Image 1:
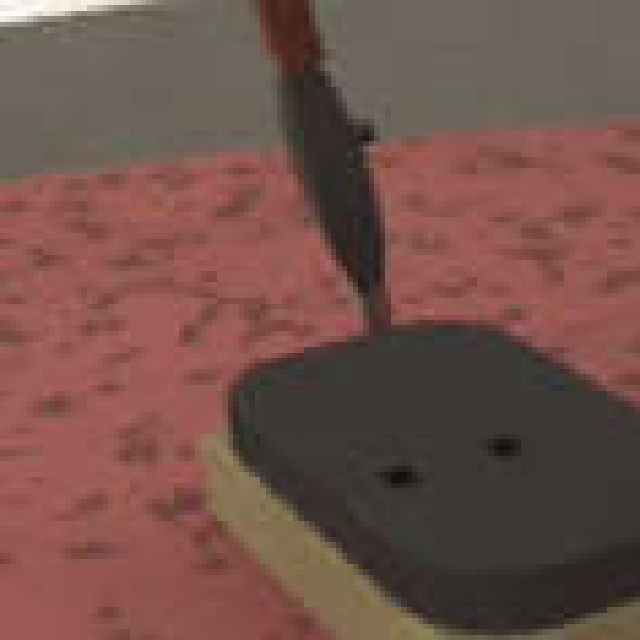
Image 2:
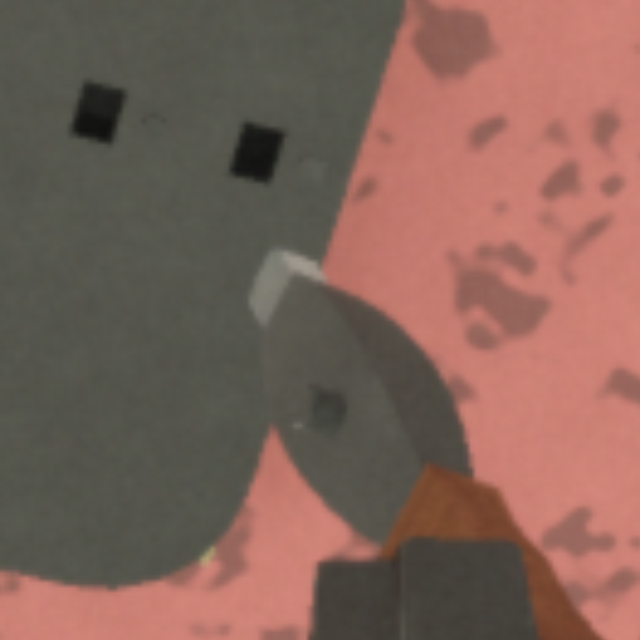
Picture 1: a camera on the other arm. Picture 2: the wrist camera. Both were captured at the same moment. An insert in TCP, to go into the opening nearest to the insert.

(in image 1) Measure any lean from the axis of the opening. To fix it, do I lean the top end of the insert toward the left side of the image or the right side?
Right side
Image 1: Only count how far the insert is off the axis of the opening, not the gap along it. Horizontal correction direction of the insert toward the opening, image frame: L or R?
R
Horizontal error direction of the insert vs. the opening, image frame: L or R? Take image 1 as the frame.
L
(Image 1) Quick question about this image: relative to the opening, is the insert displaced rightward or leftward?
It's displaced leftward.
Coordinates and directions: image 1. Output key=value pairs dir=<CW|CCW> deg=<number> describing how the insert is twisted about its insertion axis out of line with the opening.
dir=CW deg=11
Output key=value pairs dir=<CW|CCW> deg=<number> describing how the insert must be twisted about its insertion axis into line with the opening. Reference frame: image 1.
dir=CCW deg=11
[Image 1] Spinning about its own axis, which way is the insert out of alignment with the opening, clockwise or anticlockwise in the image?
It's out clockwise.
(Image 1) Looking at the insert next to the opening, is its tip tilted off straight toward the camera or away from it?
Its tip is tilted off away from the camera.
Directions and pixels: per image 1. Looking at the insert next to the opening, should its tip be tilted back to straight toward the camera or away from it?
Its tip should be tilted back toward the camera.
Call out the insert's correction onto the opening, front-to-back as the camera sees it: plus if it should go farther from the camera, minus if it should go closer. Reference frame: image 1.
-1.0 mm
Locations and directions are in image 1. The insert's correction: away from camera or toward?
Toward the camera.
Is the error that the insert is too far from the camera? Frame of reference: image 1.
Yes
